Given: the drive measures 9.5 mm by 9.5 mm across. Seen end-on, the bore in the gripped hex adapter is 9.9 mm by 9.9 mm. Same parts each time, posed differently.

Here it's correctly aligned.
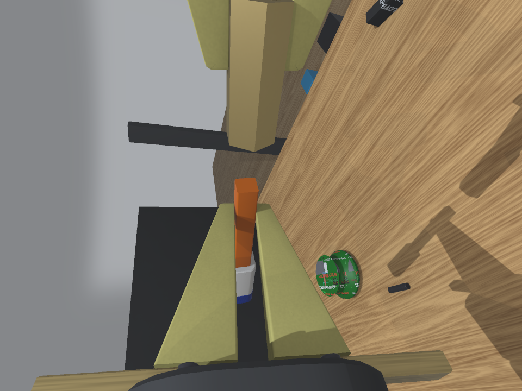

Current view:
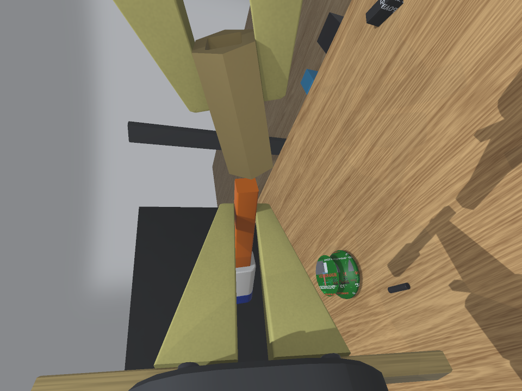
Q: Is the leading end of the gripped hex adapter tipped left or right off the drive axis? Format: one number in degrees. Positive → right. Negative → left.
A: 13
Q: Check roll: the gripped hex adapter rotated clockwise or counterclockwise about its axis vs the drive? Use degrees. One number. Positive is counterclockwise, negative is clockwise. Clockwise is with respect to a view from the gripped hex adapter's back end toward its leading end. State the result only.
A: -8
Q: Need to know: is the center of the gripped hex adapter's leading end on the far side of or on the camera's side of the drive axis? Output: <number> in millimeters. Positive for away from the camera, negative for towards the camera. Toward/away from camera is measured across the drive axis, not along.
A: -4.7
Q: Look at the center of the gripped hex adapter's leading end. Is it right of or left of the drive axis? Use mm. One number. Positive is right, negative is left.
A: 1.1
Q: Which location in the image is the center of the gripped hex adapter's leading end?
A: (250, 162)

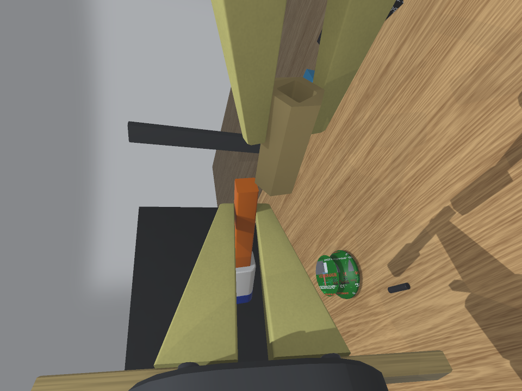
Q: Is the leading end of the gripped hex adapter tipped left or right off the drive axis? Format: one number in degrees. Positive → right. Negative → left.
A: -2
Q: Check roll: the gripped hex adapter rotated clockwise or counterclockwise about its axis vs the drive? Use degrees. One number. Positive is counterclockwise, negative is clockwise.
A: 34
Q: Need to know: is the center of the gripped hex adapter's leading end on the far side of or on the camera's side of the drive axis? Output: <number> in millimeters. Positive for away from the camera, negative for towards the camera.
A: 3.7
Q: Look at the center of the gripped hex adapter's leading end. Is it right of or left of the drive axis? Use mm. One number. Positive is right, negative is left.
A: 12.6
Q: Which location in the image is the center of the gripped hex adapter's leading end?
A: (275, 180)
